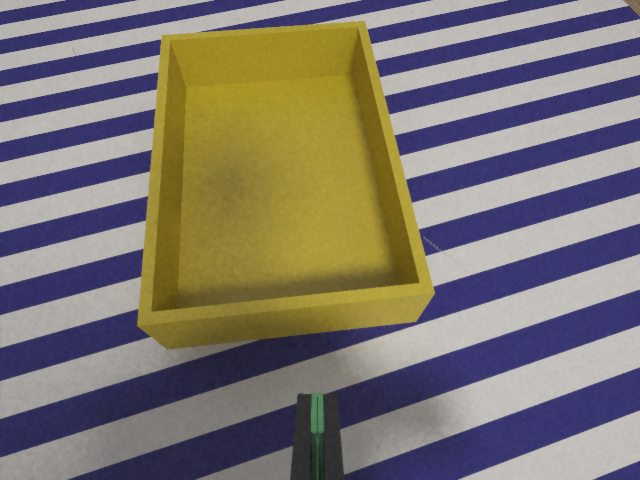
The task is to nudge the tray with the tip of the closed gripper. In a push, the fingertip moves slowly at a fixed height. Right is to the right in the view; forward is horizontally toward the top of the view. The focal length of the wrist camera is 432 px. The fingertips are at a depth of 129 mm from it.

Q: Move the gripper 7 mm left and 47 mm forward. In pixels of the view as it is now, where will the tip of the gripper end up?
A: (296, 274)

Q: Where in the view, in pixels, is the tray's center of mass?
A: (278, 173)

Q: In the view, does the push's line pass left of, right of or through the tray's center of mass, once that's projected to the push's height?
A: Through it

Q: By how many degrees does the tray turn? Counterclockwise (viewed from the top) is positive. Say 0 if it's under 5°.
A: 0

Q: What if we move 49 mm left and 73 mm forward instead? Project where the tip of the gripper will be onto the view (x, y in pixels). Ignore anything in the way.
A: (187, 211)

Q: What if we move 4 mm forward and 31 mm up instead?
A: (317, 386)

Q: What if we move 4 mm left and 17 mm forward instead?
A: (303, 360)
